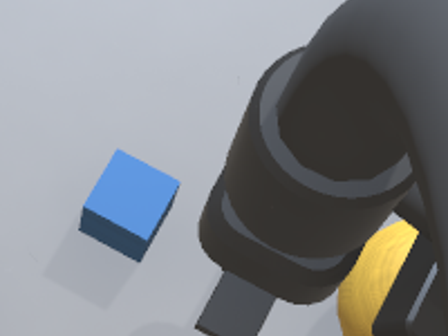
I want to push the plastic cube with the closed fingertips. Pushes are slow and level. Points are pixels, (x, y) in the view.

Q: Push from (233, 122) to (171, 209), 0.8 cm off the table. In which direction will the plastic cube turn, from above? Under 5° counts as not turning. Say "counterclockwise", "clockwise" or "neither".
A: clockwise
